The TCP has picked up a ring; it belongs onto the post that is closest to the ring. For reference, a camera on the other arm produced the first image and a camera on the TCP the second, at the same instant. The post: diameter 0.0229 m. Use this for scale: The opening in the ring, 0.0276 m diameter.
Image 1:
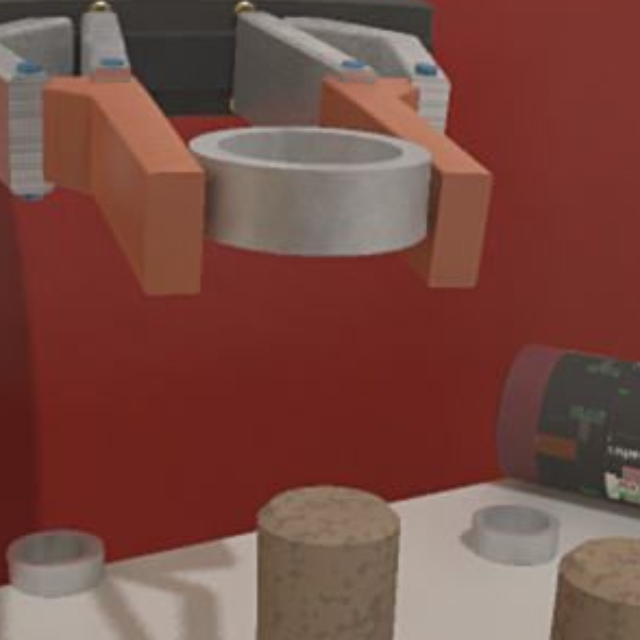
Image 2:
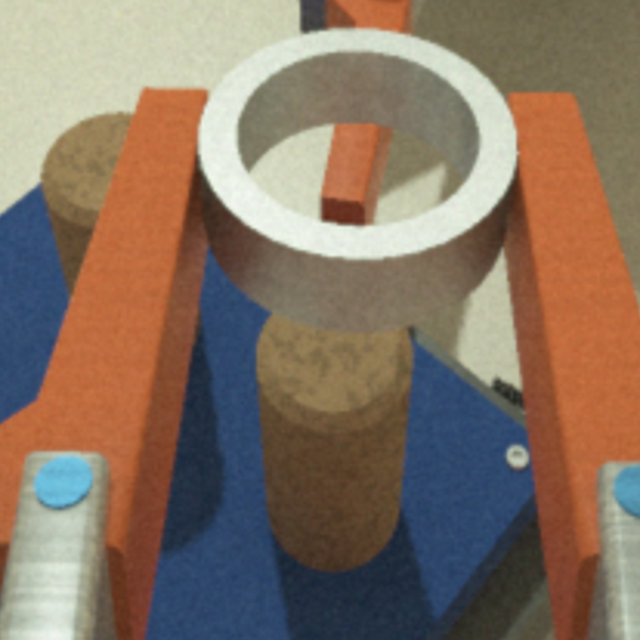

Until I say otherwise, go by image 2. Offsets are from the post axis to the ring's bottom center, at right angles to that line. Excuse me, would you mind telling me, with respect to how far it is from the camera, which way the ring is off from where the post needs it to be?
Too near the camera
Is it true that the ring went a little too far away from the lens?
No
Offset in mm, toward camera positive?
5.4 mm
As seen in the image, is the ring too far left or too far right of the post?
Too far right
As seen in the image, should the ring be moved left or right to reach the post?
Left
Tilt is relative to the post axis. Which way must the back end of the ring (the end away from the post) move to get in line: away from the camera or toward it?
Toward it
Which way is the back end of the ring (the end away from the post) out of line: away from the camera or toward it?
Away from the camera
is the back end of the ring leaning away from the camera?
yes
